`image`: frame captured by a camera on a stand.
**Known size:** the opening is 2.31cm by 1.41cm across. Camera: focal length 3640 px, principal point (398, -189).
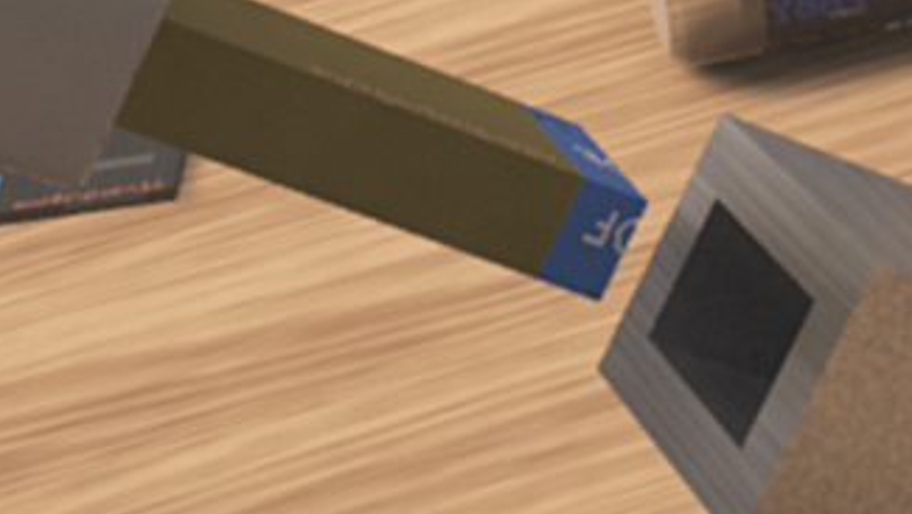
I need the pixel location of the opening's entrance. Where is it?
(728, 319)

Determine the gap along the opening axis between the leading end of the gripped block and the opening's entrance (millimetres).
8.0 mm

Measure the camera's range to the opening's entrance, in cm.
31.3 cm

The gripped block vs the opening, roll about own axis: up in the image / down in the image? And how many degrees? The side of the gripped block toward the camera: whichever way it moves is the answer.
0°

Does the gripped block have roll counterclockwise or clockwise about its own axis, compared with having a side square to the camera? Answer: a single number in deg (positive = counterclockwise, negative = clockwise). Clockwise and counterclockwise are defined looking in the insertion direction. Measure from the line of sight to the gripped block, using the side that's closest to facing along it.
-14

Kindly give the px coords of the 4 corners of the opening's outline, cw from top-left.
(716, 196), (815, 300), (741, 450), (647, 337)

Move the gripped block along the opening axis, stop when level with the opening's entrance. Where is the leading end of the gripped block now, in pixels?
(667, 240)

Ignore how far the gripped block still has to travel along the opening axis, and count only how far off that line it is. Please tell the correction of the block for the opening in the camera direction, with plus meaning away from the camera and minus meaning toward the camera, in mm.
-15.5 mm

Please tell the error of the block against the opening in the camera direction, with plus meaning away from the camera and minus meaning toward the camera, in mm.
+15.5 mm

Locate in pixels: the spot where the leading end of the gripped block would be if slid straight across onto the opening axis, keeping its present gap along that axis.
(648, 290)

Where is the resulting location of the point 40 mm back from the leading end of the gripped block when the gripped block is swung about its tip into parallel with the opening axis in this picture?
(189, 63)

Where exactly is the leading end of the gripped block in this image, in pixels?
(590, 211)

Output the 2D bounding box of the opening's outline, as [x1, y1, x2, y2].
[647, 196, 815, 450]

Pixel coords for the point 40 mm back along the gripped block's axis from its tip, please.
(189, 61)

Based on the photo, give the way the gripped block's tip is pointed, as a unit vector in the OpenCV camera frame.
[0.87, 0.36, 0.35]
